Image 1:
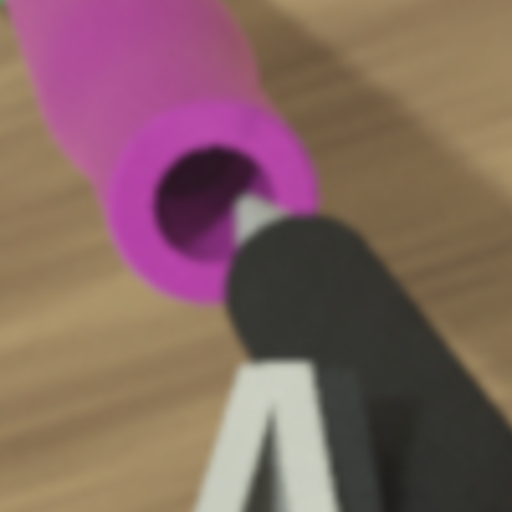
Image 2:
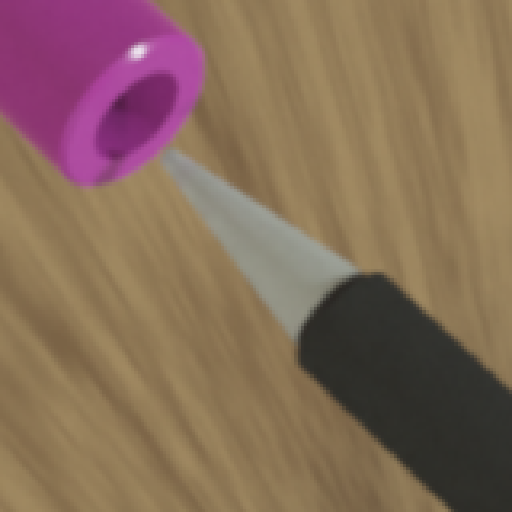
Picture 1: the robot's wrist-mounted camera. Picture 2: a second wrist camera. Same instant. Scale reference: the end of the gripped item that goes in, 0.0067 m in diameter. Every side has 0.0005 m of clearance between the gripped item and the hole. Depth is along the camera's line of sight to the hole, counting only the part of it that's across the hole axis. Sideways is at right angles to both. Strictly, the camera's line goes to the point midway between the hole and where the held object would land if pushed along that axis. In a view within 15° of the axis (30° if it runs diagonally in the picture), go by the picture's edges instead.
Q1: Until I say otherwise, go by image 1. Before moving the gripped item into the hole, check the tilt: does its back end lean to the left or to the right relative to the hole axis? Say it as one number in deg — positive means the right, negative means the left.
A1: 0
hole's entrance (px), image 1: [213, 204]
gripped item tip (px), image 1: [249, 207]
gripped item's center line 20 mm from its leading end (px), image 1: [312, 304]
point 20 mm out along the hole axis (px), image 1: [267, 301]
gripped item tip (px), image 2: [167, 156]
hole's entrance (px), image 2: [137, 116]
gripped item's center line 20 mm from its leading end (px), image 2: [369, 345]
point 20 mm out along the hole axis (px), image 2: [338, 305]
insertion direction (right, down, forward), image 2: [-0.70, -0.67, 0.25]
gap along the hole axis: 0.0029 m
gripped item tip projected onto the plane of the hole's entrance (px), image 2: [140, 130]
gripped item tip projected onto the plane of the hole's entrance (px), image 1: [242, 195]
